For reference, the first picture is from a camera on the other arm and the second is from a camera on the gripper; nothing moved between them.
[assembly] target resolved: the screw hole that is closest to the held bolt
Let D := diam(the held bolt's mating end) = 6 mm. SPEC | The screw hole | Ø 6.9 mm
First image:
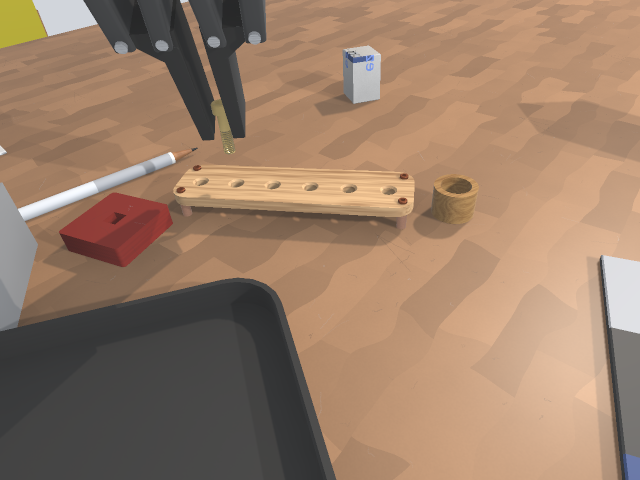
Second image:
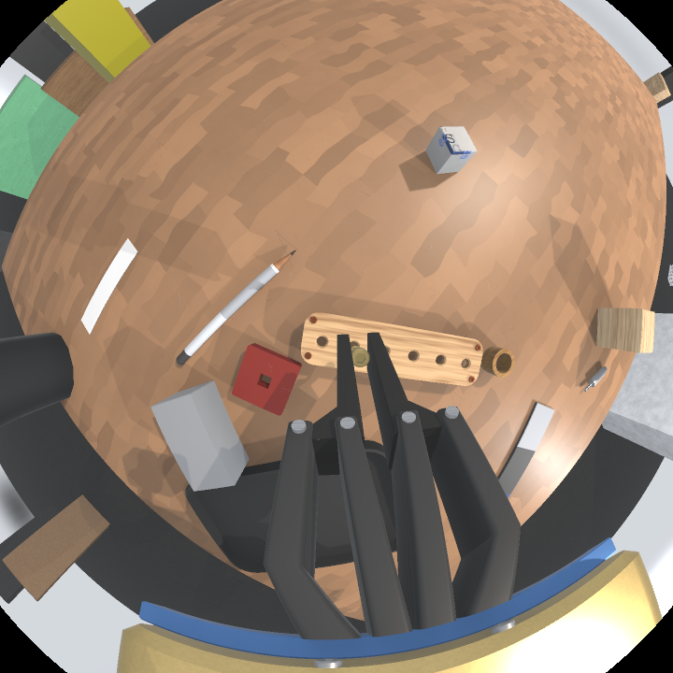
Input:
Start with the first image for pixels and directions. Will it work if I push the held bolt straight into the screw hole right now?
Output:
Yes. It's lined up and straight, so guide it straight in.
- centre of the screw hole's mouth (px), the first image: (236, 183)
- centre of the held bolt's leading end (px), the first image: (230, 151)
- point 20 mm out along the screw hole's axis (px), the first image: (229, 150)
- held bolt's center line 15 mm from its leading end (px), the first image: (224, 124)
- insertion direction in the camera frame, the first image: [0.06, 0.78, 0.63]
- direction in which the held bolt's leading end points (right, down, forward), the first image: [0.06, 0.78, 0.63]
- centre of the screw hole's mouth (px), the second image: (353, 346)
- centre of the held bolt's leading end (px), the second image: (355, 350)
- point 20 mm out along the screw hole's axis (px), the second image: (355, 350)
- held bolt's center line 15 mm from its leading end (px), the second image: (358, 354)
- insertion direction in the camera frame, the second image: [-0.02, -0.08, 1.00]
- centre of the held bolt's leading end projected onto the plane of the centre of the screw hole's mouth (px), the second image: (353, 346)
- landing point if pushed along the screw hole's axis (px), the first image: (236, 183)
